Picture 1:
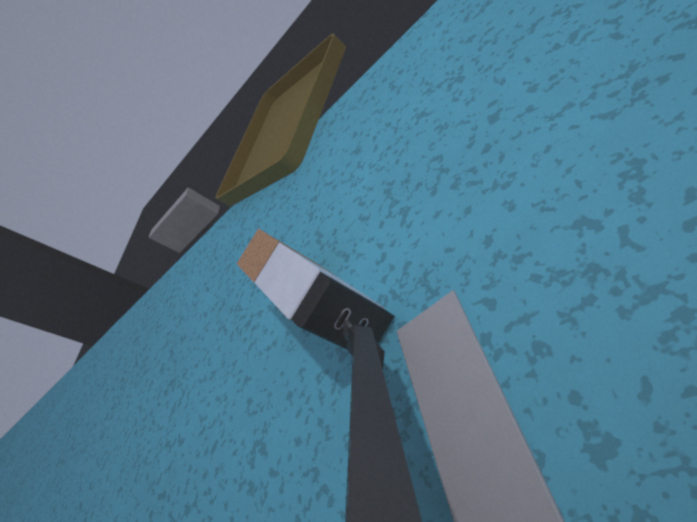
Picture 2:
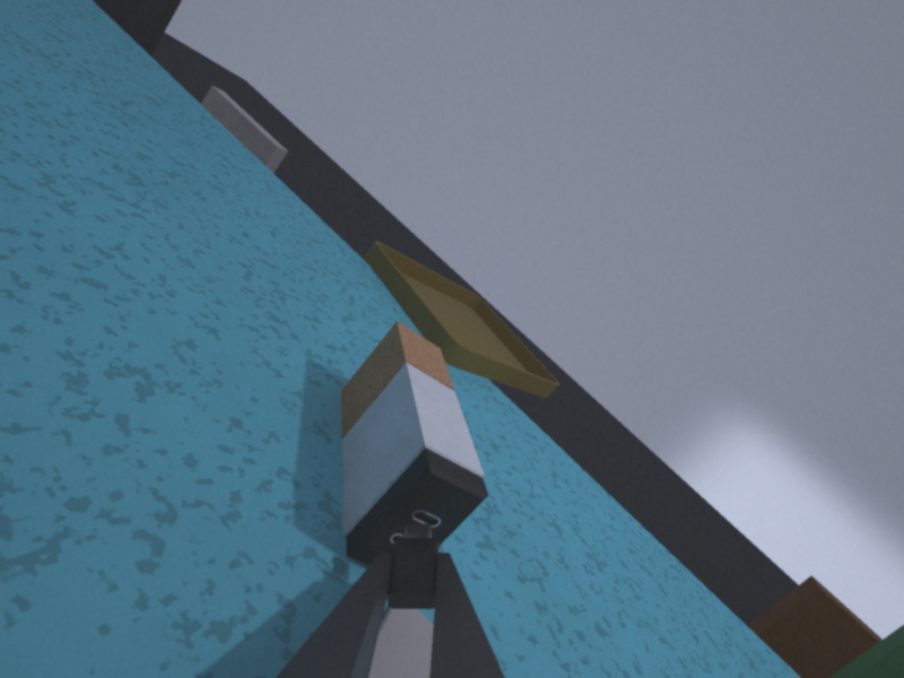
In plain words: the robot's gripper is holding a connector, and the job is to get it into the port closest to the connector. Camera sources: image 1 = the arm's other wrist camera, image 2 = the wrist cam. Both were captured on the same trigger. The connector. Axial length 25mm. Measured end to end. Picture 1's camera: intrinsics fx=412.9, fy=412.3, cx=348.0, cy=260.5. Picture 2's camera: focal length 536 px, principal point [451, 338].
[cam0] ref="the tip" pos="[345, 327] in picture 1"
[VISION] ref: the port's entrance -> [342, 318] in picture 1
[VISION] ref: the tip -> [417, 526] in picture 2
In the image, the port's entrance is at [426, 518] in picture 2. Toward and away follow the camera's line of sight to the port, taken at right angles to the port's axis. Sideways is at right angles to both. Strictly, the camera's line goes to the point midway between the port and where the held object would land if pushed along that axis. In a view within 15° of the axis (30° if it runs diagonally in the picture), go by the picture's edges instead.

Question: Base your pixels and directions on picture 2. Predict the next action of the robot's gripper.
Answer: Swing the connector's rear end 11 deg right, pivoting on its tip. Turn it 40 deg clockwise, as seen from its rear end. Move the connector 3 mm right. Then push it straight in.
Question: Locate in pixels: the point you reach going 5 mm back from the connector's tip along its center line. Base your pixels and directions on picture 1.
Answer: [351, 334]
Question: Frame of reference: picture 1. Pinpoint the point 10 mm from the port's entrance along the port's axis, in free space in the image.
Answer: [354, 328]
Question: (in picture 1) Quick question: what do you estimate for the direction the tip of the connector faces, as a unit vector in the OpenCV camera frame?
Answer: [-0.48, -0.43, 0.76]
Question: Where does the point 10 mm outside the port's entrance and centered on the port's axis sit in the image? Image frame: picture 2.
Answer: [431, 544]
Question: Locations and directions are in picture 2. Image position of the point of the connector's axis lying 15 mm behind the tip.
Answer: [414, 568]
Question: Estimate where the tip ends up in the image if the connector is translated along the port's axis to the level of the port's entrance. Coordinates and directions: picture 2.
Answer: [416, 519]
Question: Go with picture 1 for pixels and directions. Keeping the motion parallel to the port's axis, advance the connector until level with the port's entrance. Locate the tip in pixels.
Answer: [342, 325]
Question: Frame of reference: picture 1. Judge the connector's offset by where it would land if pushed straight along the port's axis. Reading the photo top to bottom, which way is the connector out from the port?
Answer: Toward the bottom
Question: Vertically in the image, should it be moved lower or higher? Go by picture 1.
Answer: Higher
